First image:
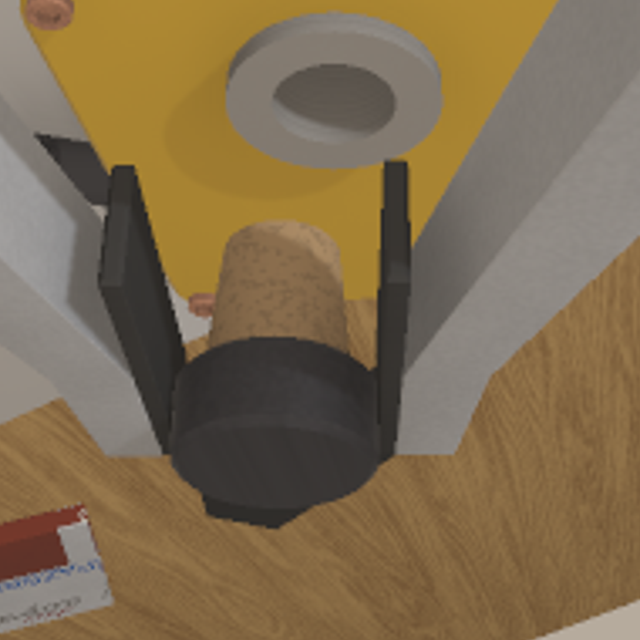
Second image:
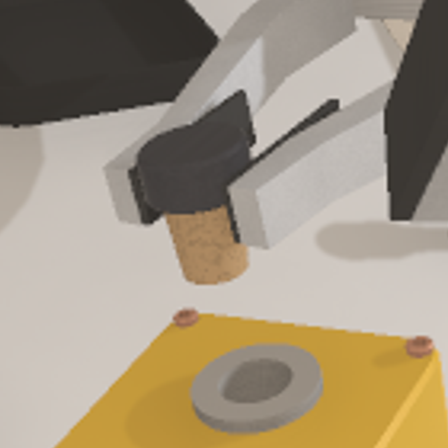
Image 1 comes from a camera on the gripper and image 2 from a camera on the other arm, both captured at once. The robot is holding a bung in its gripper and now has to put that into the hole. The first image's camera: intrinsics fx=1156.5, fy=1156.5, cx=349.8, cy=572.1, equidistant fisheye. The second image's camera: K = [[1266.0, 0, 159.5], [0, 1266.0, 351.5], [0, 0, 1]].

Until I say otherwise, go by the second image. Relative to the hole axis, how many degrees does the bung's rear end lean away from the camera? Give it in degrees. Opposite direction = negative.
+2
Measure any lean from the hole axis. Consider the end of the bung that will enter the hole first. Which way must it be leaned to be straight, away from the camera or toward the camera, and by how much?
Away from the camera, 2°
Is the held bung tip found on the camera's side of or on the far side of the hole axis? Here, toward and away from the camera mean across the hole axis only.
Far side
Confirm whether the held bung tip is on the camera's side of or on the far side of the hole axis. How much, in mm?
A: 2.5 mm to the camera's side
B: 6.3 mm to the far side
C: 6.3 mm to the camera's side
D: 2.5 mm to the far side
B
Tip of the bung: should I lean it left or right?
Right.
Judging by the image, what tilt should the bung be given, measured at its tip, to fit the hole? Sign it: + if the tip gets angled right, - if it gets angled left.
2°
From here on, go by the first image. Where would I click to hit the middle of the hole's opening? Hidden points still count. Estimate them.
(333, 105)
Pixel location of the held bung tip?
(281, 254)
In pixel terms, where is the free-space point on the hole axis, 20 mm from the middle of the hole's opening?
(332, 218)
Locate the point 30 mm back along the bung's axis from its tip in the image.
(274, 467)
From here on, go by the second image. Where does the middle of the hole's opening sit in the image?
(255, 380)
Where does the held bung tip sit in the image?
(216, 268)
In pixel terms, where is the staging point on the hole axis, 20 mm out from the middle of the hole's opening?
(238, 307)
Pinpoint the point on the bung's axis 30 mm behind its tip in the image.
(190, 144)
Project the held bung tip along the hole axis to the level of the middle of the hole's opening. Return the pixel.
(240, 368)
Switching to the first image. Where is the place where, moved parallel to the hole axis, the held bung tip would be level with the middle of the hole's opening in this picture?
(287, 93)
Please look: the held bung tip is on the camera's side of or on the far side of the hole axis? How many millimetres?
Camera's side, 2.3 mm
